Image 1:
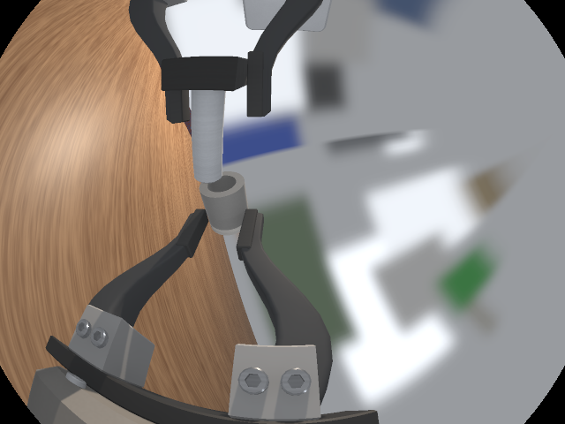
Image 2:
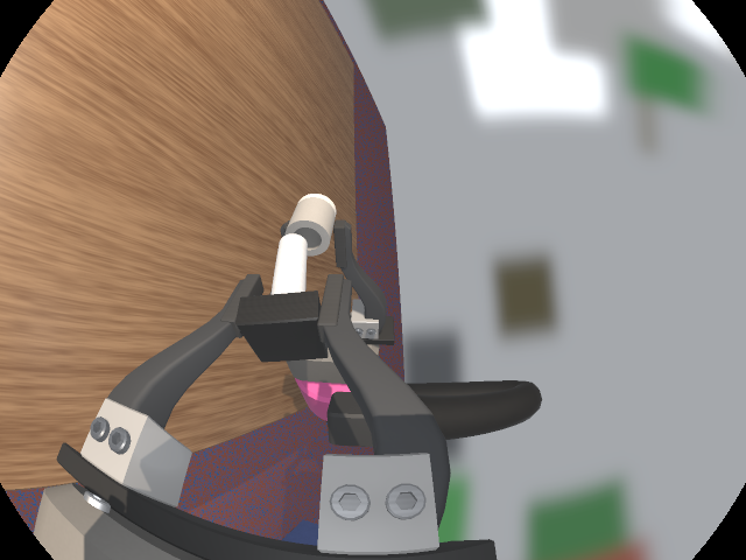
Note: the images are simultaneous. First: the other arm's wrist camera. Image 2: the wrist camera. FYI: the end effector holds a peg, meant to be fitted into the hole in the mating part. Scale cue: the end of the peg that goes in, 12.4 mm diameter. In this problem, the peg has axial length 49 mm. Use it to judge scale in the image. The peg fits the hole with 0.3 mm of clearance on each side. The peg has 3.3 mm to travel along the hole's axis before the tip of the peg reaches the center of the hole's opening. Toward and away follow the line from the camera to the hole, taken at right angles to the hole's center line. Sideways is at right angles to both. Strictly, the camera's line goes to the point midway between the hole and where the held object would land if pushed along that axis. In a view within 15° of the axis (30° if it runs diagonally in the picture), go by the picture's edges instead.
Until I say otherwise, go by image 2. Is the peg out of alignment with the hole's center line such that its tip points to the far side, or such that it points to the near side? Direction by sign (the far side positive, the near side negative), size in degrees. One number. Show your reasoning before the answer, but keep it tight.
If it were straight, the peg would be seen about 44° from end-on
It's seen about 39° from end-on
Its back end leans 44 - 39 = 5° to the near side, so its tip points to the far side
=> 5

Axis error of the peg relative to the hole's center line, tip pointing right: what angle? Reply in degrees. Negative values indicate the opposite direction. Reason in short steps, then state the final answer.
Tip at (293, 243)
30 mm back along its center line: (288, 297)
If it were straight, that would be at (275, 299)
The difference has a component of 12.0 px right
At about 2.79 px/mm, that's 12.0 / 2.79 = 4.3 mm
Its back end leans asin(4.3 / 30) = 8° that way, so its tip points left
=> -8

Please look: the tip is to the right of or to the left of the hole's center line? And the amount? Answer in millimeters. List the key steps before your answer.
Tip at (293, 243), hole at (307, 239)
Gap along the axis ≈ 3.3 mm
Pushed straight in, it lands at (295, 238)
Its miss has a component of 11.4 px left
Scale that way ≈ 2.25 px/mm
Offset = 11.4 / 2.25 = 5.1 mm
=> 5.1 mm left
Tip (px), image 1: (208, 177)
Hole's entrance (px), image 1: (221, 183)
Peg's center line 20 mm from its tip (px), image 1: (207, 132)
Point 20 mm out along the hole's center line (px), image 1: (213, 140)
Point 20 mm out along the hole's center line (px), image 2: (297, 272)
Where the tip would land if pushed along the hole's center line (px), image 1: (210, 183)

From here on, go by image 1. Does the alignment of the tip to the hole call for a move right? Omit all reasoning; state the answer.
Yes
